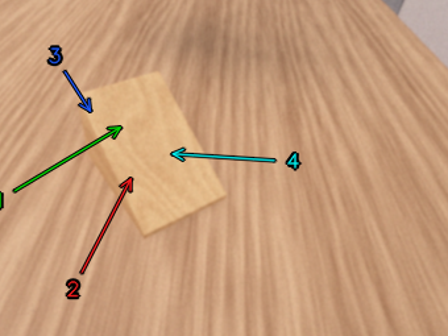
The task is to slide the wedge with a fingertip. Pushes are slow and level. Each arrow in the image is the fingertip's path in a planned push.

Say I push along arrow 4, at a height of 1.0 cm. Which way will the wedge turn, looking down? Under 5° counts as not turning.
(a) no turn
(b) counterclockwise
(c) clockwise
c
